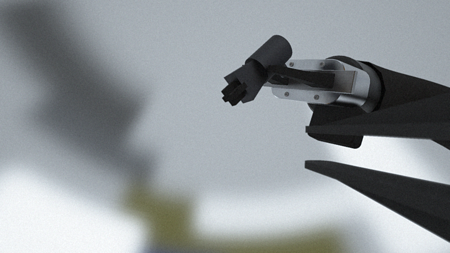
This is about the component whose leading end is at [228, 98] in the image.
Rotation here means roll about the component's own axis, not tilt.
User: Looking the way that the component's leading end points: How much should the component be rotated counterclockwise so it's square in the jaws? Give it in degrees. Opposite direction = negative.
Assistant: 19.6
